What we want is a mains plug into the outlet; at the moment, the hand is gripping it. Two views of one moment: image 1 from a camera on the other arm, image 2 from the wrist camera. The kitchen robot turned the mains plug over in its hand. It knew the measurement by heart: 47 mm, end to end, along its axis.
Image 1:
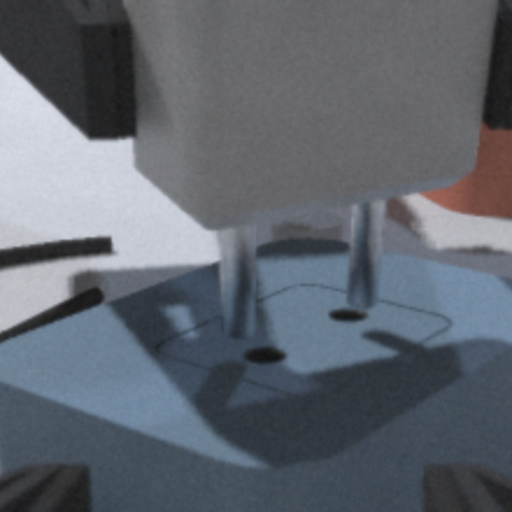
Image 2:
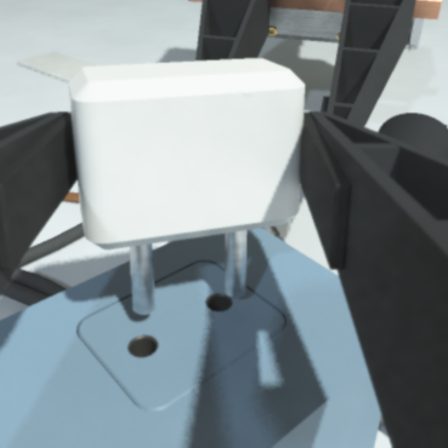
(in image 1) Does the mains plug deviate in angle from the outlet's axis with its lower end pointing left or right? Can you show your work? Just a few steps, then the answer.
Lower end at (301, 318)
30 mm back along its center line: (311, 86)
If it were straight, that would be at (300, 77)
The difference has a component of 10.8 px right
At about 8.48 px/mm, that's 10.8 / 8.48 = 1.3 mm
Its rear end leans asin(1.3 / 30) = 2° that way, so its lower end points left
Answer: Left

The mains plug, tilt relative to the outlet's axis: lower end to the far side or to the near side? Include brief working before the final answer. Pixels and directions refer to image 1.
If it were straight, the mains plug would be seen about 70° from end-on
It's seen about 62° from end-on
Its rear end leans 70 - 62 = 8° to the near side, so its lower end points to the far side
Answer: Far side

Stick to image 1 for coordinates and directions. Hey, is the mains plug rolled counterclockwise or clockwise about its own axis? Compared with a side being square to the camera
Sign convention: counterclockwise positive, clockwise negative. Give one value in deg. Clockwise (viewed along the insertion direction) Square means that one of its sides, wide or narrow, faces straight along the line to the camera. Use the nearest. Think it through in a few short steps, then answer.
Across its lower end, its midline runs from (223, 336) to (374, 301)
Square to the camera, that would run from (214, 314) to (388, 323)
So it's rolled about 31° counterclockwise
Answer: 31

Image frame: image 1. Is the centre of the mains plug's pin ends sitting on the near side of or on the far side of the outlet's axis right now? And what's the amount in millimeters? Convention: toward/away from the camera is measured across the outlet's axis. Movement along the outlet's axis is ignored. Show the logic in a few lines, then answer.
Image 1: lower end at (301, 318), outlet at (308, 334)
Image 2: lower end at (190, 301), outlet at (182, 323)
Let g be the gap along the axis, d the offset away from image 1's camera, and s the offset to the right in image 1
s ≈ -0.9 mm
In image 1 it looks 2.0 mm out along the axis: 0.93 g + 0.36 d = 2.0
In image 2 it looks 4.1 mm out along the axis: 0.73 g - 0.66 d + 0.21 s = 4.1
Solving: g = 3.3 mm, d = -2.9 mm
Answer: Near side, 2.9 mm

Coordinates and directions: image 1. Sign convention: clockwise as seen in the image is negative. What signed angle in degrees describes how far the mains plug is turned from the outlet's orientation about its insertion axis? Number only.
-23

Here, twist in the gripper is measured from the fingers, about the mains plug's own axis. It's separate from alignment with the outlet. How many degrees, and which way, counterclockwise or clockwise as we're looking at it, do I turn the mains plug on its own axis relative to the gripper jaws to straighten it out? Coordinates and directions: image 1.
18 degrees clockwise

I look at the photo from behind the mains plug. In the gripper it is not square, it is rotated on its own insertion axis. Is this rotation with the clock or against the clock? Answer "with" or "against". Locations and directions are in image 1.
against
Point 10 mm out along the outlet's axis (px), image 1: (308, 262)
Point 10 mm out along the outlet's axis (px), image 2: (181, 283)
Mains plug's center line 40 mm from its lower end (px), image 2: (186, 109)
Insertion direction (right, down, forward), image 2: [-0.01, 0.89, 0.45]
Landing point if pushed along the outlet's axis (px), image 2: (191, 314)
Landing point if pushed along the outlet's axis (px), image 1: (301, 342)

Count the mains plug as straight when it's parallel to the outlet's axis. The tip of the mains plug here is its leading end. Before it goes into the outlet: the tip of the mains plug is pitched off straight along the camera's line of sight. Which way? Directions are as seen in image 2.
Toward the lens

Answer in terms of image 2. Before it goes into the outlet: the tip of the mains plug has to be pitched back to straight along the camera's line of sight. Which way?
Away from the lens
